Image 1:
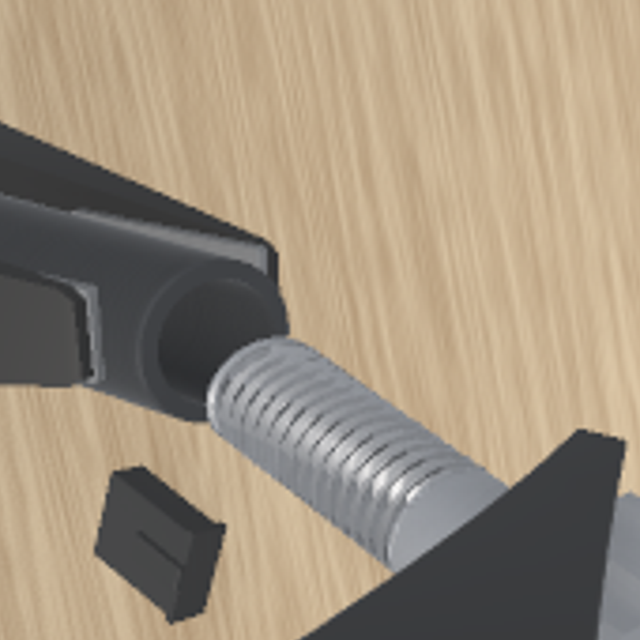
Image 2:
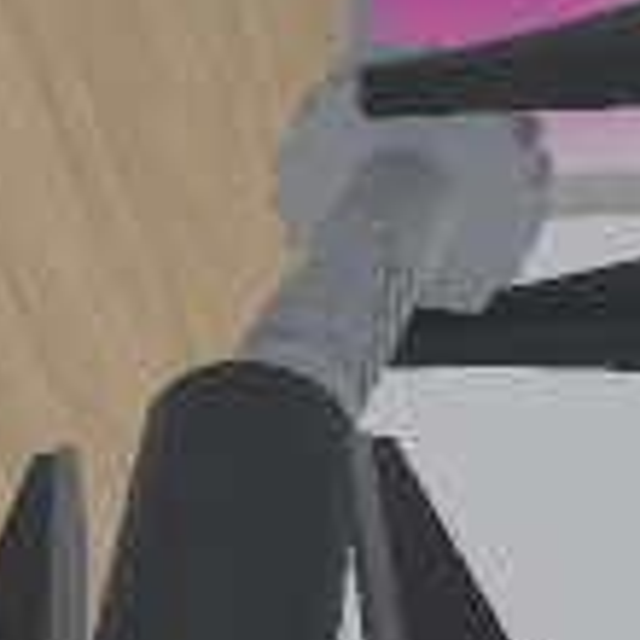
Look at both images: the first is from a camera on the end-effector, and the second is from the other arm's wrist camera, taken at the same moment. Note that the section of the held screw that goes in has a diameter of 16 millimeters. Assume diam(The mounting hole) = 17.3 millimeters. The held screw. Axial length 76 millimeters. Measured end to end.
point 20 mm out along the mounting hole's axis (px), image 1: (333, 377)
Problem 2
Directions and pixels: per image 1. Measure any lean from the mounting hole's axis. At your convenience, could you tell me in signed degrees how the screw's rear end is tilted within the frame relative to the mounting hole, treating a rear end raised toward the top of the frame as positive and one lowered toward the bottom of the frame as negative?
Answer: -13°
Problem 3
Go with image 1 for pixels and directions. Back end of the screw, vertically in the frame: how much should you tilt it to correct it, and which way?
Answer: 13°, up
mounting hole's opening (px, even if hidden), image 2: (250, 445)
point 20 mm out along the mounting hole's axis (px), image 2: (268, 333)
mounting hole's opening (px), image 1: (219, 342)
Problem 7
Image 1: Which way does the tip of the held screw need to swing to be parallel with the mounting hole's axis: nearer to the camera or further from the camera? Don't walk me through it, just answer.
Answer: nearer
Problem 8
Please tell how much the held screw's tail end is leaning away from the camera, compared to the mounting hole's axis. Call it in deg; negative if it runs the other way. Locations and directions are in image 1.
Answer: -4
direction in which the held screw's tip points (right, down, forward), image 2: [-0.33, 0.45, -0.83]
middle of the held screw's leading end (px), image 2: (284, 407)
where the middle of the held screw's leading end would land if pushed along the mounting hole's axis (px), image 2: (275, 471)
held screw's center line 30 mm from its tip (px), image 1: (409, 498)
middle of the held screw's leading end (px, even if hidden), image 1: (264, 389)
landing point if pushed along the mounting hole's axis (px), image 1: (203, 370)
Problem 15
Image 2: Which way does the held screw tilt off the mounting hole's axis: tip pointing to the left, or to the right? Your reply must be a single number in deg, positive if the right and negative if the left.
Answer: -11
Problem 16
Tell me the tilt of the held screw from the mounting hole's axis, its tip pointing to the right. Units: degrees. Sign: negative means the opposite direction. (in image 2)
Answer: -11
